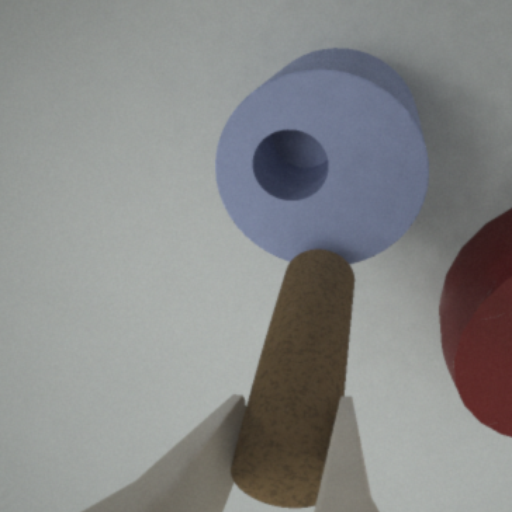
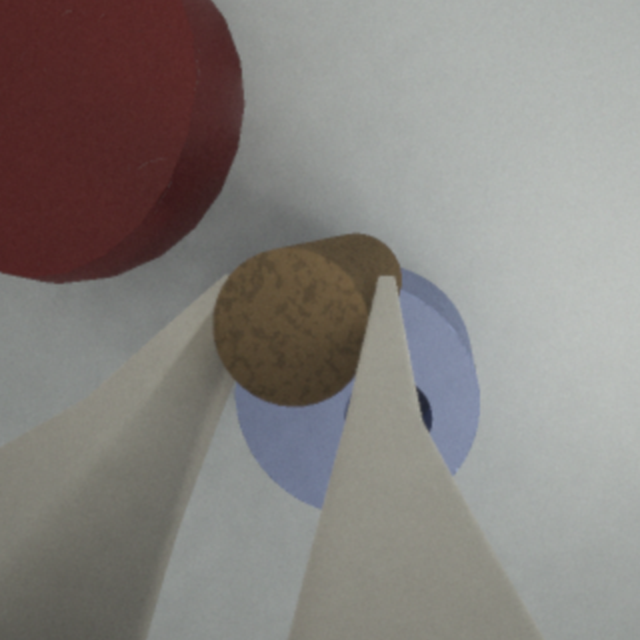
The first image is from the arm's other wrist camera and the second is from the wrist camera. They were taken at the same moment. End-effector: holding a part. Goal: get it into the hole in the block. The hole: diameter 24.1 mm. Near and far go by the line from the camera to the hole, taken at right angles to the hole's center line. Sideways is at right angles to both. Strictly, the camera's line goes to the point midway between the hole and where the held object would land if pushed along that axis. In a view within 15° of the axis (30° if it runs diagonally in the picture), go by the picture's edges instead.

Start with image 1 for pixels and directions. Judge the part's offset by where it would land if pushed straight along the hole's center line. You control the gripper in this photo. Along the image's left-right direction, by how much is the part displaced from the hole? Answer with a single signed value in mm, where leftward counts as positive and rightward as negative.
-20.3 mm
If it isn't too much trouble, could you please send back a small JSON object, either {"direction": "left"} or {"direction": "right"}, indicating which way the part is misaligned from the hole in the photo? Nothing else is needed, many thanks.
{"direction": "right"}
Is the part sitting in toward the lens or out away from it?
out
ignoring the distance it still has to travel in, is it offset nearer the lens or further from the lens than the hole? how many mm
further from the lens, 33.6 mm
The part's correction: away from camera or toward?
Toward the camera.
